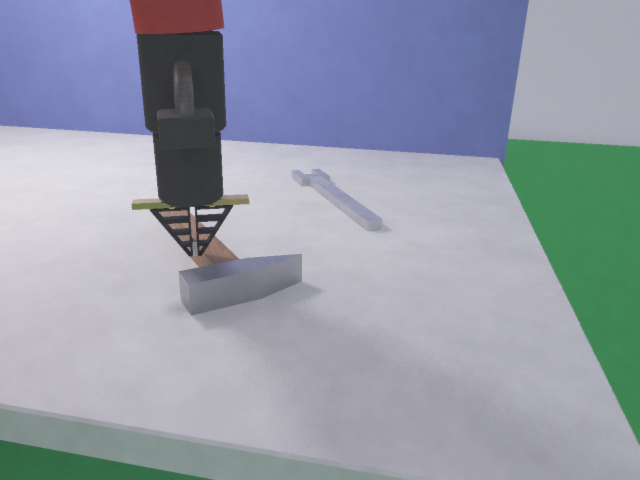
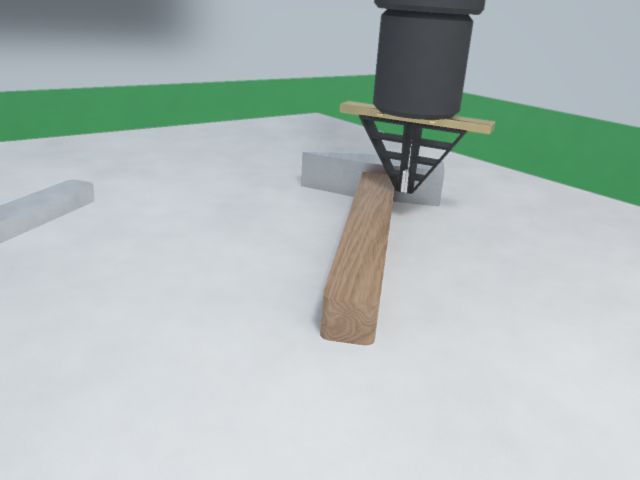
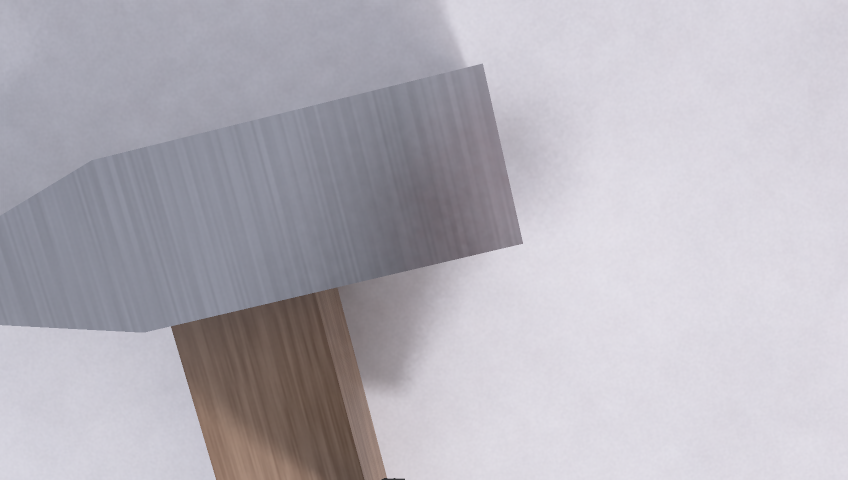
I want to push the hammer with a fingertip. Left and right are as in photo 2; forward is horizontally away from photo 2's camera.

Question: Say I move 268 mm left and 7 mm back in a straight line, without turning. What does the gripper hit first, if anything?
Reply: Nothing
